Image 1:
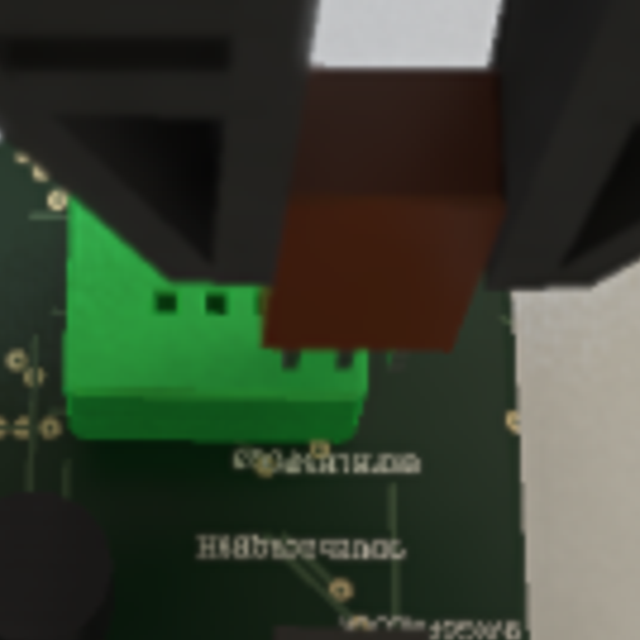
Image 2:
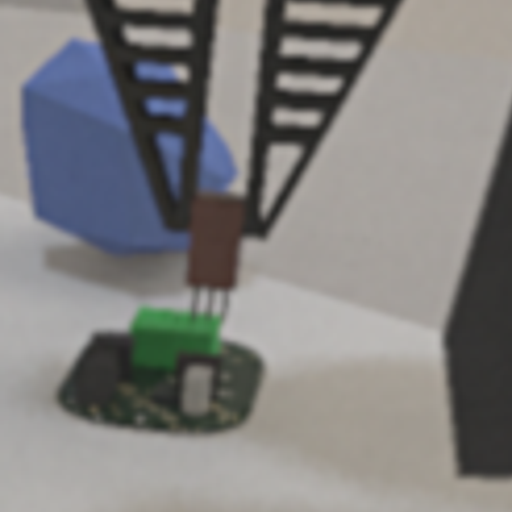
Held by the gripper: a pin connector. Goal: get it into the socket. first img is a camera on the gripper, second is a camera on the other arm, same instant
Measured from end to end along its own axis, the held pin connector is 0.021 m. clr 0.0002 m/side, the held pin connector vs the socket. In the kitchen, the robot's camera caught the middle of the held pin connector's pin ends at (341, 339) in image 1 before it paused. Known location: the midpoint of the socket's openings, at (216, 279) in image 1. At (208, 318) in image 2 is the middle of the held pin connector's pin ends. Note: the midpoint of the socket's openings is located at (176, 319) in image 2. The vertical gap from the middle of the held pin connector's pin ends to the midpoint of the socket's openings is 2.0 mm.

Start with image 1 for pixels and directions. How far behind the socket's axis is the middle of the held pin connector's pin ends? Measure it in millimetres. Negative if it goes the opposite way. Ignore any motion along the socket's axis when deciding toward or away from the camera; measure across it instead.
-3

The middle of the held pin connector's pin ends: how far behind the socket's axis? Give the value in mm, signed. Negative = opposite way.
-3

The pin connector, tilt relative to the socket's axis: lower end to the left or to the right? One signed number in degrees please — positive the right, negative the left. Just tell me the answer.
0

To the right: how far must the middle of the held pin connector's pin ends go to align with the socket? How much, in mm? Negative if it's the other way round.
-7

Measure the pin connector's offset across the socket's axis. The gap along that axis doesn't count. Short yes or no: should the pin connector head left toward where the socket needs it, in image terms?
Yes
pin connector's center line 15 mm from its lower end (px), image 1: (375, 204)
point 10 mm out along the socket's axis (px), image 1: (223, 191)
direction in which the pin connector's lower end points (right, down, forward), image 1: [0.01, 0.35, 0.94]
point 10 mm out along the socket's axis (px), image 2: (181, 263)
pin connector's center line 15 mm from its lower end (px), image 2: (217, 232)
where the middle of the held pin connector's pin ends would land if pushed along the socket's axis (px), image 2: (207, 329)
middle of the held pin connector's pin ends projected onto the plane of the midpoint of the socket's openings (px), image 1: (338, 354)

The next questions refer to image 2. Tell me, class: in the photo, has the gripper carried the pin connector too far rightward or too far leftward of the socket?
It has carried it too far rightward.

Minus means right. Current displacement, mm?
-6 mm
